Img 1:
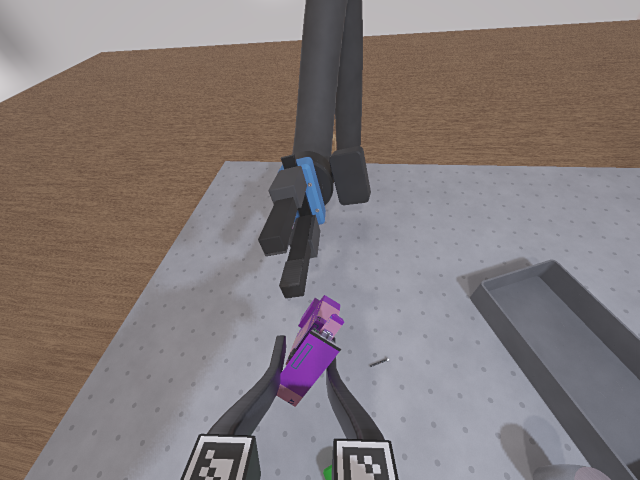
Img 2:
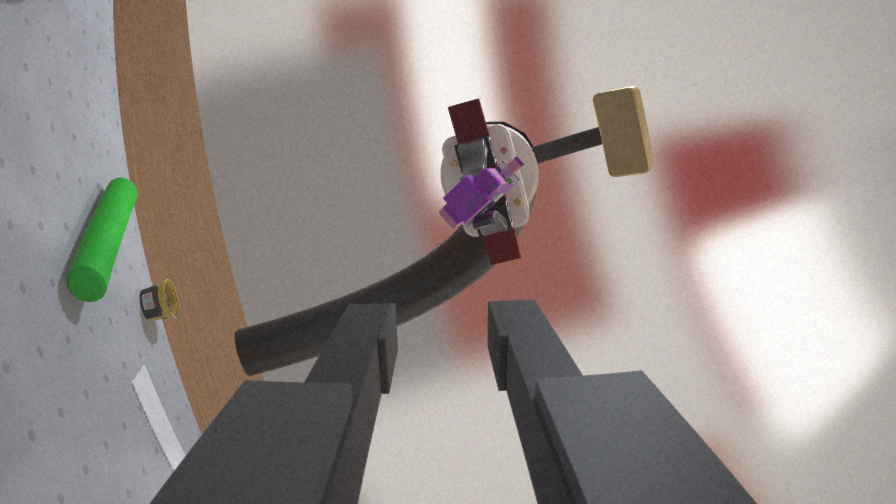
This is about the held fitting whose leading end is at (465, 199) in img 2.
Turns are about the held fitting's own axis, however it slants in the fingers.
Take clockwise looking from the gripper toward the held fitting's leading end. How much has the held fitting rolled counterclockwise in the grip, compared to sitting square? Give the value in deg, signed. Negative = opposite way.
-29
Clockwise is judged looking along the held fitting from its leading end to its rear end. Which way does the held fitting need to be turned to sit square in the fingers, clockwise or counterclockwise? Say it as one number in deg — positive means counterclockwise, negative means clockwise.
-29
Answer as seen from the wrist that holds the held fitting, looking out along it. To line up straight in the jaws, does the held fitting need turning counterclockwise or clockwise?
counterclockwise
